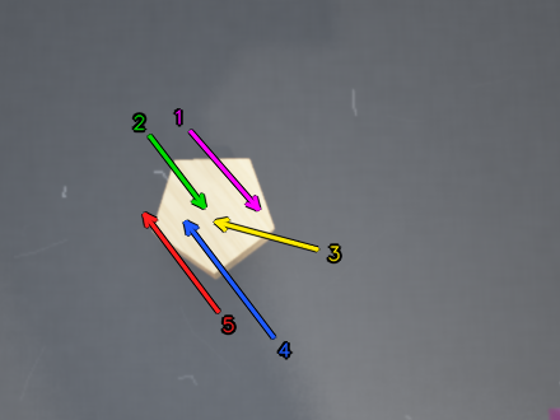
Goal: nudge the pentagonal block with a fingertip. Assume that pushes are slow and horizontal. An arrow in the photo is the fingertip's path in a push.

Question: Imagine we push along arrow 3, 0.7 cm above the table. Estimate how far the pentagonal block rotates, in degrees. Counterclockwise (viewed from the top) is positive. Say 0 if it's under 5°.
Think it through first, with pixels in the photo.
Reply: The push goes from [316, 249] to [216, 222].
In the photo, it goes mostly left.
The center of mass is at [214, 217].
The push's line passes through the center of mass.
Pushing left, through the center of mass, slides it with almost no turn.
Answer: 0
